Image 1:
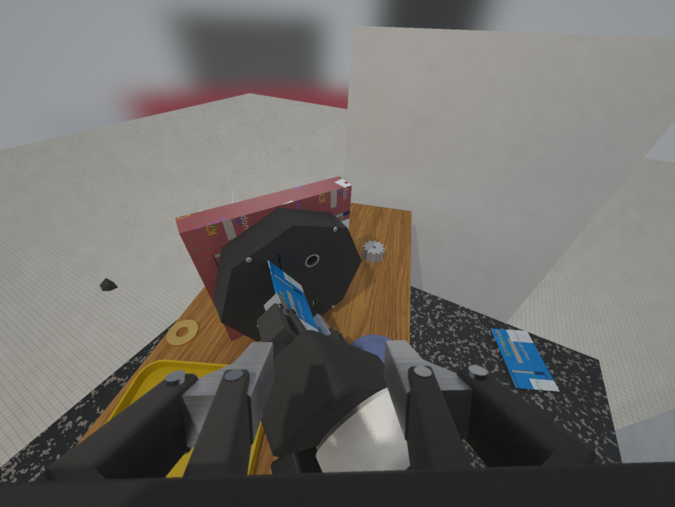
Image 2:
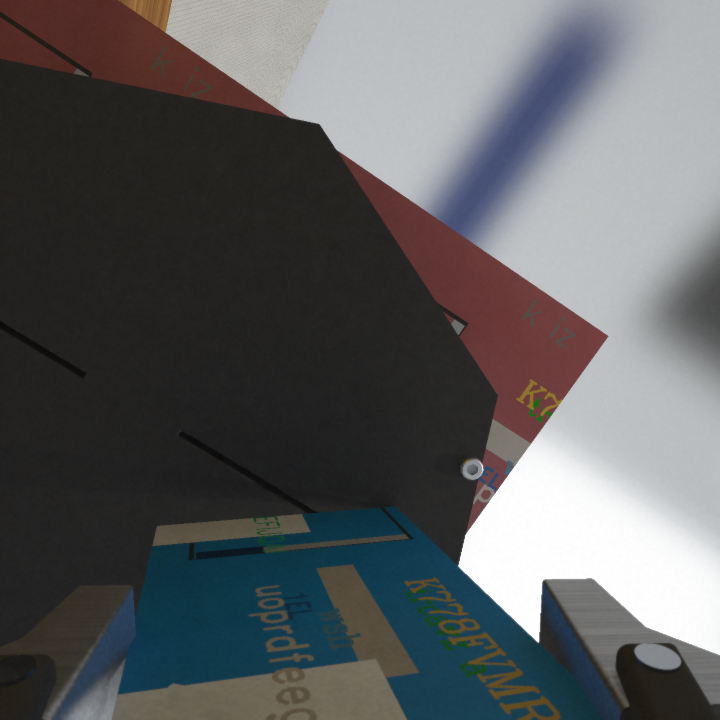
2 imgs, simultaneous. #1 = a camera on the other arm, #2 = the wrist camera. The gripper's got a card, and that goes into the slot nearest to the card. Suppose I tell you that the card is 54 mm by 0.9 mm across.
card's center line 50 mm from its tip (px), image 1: (295, 306)
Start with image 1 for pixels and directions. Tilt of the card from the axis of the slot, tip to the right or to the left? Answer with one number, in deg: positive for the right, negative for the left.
10
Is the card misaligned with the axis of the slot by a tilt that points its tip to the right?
yes
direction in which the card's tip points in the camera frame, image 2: [-0.23, -0.05, 0.97]
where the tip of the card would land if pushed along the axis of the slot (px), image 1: (283, 270)
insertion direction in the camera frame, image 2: [-0.03, -0.17, 0.98]
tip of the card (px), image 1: (285, 273)
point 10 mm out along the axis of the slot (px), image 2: (275, 511)
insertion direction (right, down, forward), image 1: [-0.53, -0.58, 0.62]
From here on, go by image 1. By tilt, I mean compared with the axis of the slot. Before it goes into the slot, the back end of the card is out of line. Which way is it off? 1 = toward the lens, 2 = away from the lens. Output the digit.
1
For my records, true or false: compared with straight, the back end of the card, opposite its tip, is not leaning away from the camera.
True
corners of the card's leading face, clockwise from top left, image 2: (163, 525), (389, 506), (389, 510), (163, 529)
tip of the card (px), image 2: (281, 517)
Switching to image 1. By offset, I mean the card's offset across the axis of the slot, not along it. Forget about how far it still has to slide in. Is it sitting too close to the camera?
Yes
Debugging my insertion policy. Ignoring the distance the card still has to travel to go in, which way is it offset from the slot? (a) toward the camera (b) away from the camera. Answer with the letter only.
a
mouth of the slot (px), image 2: (279, 493)
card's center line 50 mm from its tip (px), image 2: (319, 612)
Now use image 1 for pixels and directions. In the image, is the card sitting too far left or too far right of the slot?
Right
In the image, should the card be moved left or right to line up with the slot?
Left
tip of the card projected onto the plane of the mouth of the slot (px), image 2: (283, 507)
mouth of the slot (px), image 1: (281, 272)
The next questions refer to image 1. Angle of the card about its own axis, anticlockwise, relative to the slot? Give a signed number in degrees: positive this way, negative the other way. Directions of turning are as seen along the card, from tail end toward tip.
33
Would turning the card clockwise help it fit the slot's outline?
Yes.
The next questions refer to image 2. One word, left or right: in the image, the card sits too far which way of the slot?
right
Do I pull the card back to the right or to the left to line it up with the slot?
left
